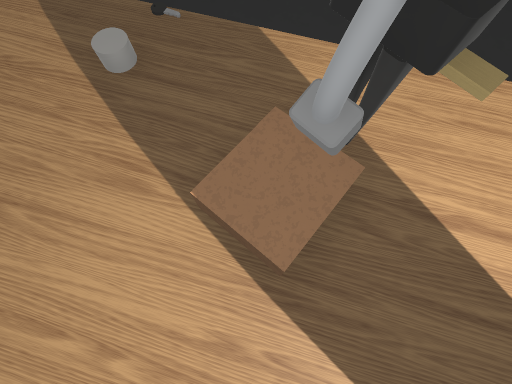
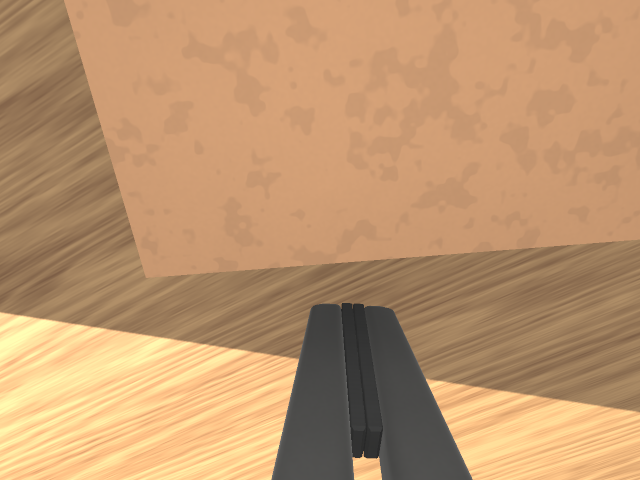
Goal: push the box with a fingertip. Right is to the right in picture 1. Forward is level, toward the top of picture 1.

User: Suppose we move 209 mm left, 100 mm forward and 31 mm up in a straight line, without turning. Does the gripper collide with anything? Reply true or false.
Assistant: false
